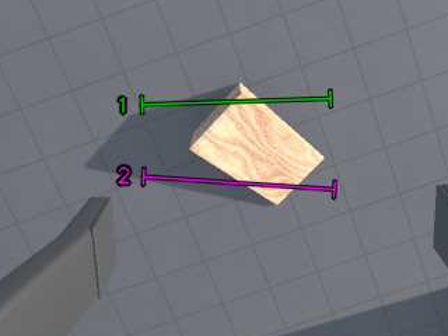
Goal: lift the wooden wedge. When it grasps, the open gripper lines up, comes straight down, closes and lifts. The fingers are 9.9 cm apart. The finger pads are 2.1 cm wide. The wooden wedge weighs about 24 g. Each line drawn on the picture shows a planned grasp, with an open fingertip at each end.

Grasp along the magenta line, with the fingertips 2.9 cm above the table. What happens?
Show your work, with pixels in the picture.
Open fingertips: [143, 176] and [334, 189]
Way in: clear.
Between the pads: nothing. They close 0.4 cm short of it.
Answer: The fingers miss it, and close on air.
